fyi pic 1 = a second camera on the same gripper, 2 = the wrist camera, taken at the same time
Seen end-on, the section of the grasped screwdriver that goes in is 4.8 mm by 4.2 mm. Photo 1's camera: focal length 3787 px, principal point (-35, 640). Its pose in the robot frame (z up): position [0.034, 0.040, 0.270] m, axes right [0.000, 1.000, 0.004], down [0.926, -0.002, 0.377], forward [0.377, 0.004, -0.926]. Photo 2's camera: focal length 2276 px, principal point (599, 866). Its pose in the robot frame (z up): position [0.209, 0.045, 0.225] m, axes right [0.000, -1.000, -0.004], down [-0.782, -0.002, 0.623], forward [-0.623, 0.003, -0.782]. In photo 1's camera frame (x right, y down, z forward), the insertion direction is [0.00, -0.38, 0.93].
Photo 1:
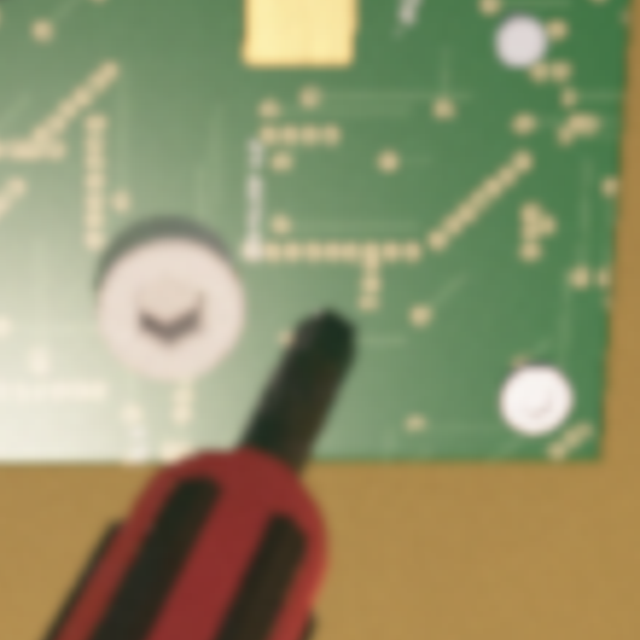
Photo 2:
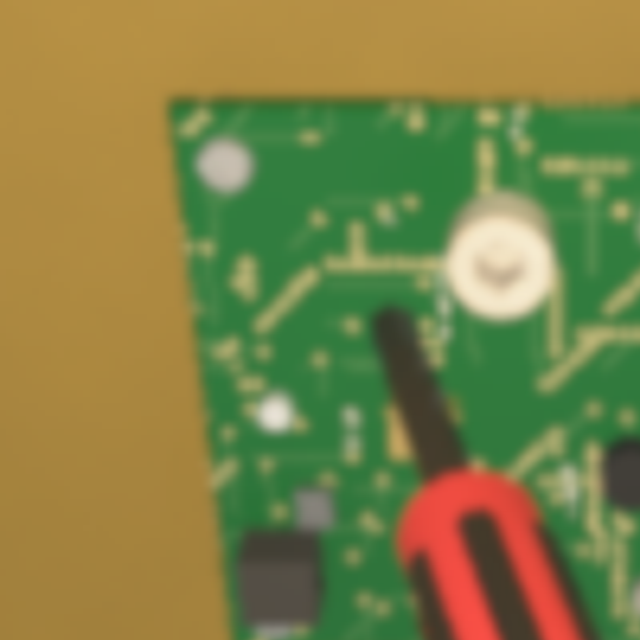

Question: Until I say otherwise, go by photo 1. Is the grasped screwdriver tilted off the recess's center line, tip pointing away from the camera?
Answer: yes
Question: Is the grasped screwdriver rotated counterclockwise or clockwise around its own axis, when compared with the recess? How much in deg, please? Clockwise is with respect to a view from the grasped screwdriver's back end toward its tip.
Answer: 0 degrees
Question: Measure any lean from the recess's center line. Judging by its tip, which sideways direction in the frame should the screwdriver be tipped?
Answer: Left
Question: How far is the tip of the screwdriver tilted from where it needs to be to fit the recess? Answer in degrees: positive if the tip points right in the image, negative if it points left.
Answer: +13°
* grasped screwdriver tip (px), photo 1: (327, 338)
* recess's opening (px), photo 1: (171, 311)
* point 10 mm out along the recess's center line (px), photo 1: (178, 354)
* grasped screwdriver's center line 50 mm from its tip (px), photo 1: (202, 594)
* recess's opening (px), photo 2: (500, 270)
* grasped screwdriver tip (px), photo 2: (390, 323)
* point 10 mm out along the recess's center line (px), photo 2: (496, 313)
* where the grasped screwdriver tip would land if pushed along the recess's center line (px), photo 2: (398, 280)
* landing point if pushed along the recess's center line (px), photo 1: (315, 296)
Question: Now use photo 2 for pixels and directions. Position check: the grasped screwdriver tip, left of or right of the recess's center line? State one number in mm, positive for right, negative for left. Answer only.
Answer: -9.9
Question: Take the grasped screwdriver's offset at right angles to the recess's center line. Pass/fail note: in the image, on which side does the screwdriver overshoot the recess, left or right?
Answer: Left
